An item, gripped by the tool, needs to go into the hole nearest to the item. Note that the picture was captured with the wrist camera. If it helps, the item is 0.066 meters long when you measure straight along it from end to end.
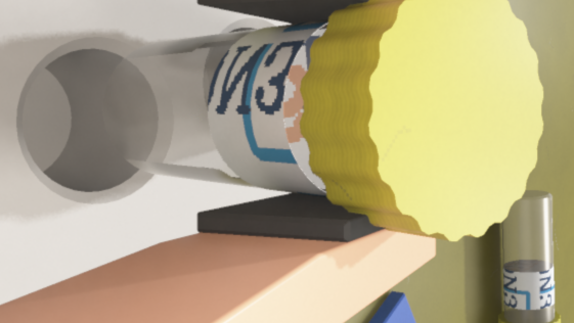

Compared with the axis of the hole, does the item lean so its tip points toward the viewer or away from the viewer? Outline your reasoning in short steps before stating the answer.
Tip at (169, 108)
50 mm back along its center line: (367, 108)
If it were straight, that would be at (419, 106)
The difference has a component of 45.3 px toward the viewer
At about 4.57 px/mm, that's 45.3 / 4.57 = 9.9 mm
Its back end leans asin(9.9 / 50) = 11° that way, so its tip points away from the viewer
=> Away
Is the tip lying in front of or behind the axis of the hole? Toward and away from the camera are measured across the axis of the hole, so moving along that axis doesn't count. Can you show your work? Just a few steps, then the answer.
Tip at (169, 108), hole at (103, 120)
Gap along the axis ≈ 12.0 mm
Pushed straight in, it lands at (124, 108)
Its miss has a component of 21.2 px away from the viewer
Scale that way ≈ 5.32 px/mm
Offset = 21.2 / 5.32 = 4.0 mm
=> Behind
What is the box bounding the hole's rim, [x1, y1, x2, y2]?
[29, 48, 164, 192]
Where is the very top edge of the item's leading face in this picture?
(170, 48)
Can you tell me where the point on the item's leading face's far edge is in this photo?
(224, 108)
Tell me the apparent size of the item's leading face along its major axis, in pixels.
120 px
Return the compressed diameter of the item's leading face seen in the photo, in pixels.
116 px
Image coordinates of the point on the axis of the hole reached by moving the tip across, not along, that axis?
(148, 120)
